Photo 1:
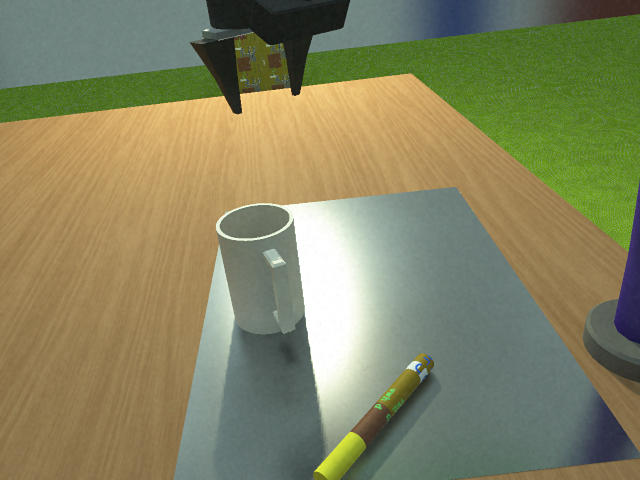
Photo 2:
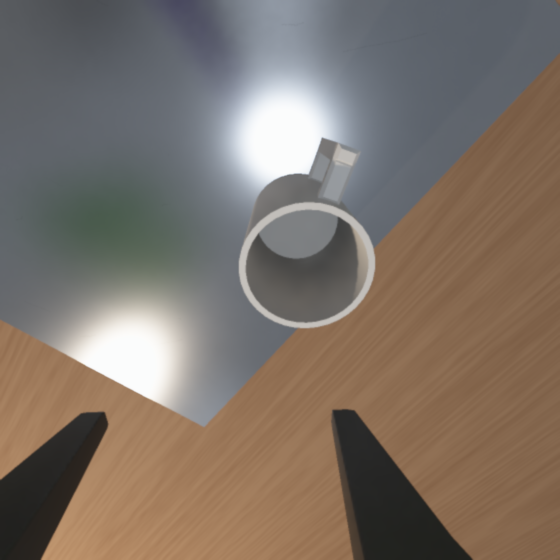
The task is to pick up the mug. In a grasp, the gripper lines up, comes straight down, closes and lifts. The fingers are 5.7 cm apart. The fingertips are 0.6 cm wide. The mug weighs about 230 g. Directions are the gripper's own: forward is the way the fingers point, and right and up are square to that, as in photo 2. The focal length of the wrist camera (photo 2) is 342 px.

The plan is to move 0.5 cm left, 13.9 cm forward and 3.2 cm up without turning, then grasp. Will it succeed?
No

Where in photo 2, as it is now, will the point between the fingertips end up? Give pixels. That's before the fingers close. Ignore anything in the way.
[242, 189]

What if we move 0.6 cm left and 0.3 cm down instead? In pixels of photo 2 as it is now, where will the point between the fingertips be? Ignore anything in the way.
[197, 427]

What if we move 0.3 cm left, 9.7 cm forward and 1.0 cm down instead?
[243, 285]

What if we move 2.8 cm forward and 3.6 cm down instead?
[238, 429]

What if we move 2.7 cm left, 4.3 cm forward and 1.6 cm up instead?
[158, 288]

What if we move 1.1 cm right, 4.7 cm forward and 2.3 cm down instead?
[268, 368]

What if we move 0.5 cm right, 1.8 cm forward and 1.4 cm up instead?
[243, 331]

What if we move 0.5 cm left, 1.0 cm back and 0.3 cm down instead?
[191, 461]
